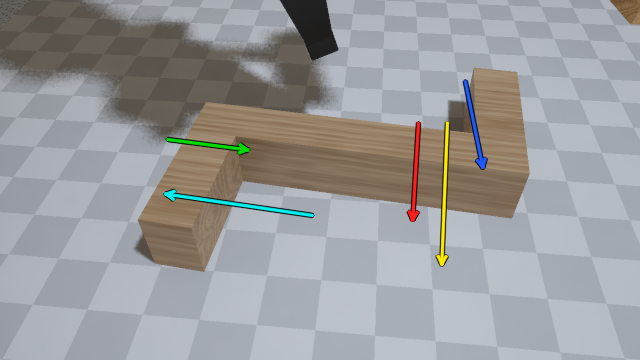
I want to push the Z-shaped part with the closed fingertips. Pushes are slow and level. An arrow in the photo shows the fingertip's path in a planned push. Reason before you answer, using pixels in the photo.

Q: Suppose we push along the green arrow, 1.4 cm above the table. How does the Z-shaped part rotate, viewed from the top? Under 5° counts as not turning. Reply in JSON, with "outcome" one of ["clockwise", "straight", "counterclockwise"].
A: Center of mass: [354, 158]
Path: [167, 139] to [247, 149]
Looking along the push, its line passes 0.2 cm right of the center of mass.
That leaves almost no lever to turn it.
Answer: {"outcome": "straight"}
